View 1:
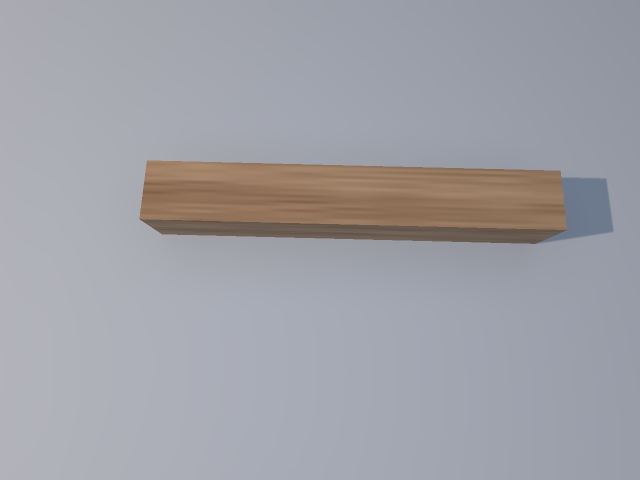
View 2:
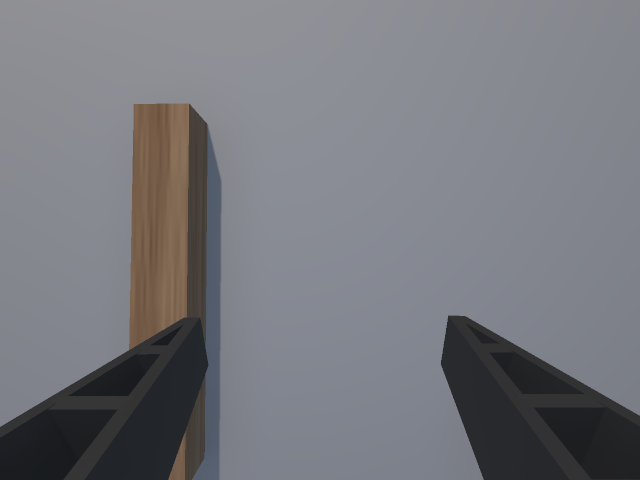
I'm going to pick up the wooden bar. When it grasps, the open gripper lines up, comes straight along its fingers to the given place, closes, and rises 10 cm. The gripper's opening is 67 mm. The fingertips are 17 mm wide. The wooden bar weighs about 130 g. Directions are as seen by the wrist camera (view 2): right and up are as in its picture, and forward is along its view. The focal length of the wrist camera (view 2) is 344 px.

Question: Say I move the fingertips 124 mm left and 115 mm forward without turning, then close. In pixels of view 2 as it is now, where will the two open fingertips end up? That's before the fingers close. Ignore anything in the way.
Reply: [65, 287] and [174, 286]

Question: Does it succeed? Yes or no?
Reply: No
